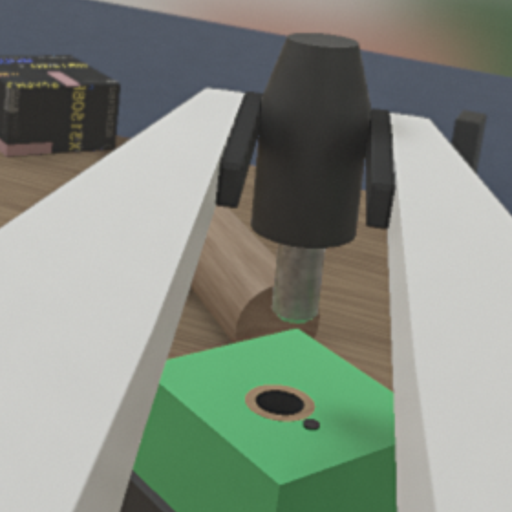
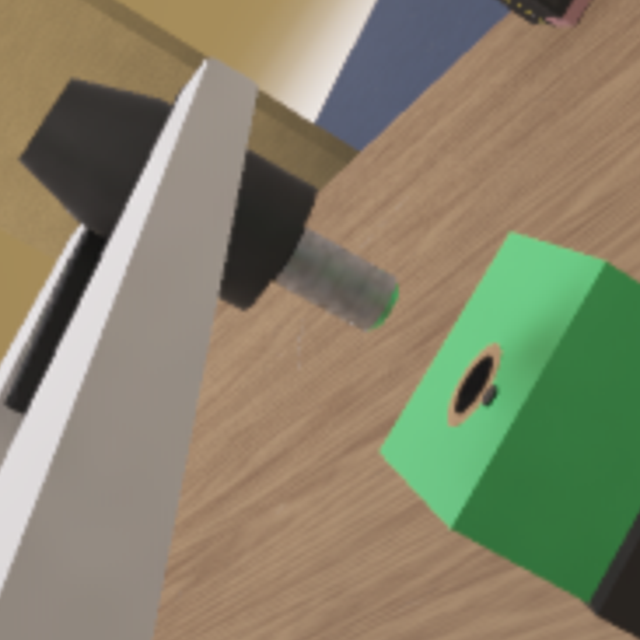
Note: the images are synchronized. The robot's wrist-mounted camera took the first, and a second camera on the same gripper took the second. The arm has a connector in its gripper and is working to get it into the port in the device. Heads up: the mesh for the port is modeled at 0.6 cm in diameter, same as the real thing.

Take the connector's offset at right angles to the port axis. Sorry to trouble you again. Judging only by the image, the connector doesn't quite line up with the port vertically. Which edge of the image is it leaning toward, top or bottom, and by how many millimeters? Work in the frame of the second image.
Top, 2 mm
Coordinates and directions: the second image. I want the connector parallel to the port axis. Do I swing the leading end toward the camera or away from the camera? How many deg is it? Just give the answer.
1 degree away
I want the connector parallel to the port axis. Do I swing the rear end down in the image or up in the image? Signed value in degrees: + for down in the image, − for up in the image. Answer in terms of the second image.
-1
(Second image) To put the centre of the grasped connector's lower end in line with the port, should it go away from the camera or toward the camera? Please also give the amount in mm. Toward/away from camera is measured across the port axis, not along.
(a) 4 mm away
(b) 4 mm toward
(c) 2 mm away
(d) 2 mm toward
d
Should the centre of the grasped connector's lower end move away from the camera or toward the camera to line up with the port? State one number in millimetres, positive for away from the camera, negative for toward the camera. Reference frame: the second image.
-2
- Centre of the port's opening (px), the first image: (279, 402)
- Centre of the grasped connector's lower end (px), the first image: (294, 316)
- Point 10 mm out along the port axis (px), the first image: (290, 325)
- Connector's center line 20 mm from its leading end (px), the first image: (311, 154)
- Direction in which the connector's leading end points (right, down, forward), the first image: [-0.09, 0.96, 0.26]
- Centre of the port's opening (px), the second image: (474, 384)
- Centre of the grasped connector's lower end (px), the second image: (387, 308)
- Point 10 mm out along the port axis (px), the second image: (380, 330)
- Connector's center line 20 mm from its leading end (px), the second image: (187, 197)
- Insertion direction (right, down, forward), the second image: [0.78, 0.54, 0.31]
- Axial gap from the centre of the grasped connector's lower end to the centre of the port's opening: 10 mm
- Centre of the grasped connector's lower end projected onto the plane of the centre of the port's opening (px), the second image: (480, 363)
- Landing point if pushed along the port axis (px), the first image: (283, 392)
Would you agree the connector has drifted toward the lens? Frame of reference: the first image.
No
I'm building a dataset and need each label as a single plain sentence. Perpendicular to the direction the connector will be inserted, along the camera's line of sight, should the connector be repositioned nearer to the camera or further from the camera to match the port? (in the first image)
It should be repositioned nearer to the camera.
